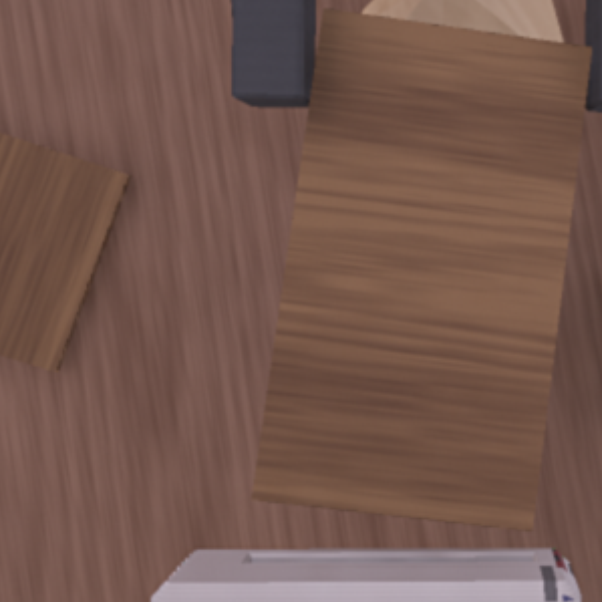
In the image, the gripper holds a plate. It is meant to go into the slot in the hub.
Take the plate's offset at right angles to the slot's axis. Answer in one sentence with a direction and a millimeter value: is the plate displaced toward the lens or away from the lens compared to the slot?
It is displaced 3.4 mm toward the lens.
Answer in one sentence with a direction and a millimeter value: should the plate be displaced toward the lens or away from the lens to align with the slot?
It should be displaced 3.4 mm away from the lens.
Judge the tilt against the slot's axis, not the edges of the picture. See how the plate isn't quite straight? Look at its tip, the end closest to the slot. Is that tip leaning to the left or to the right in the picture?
Left
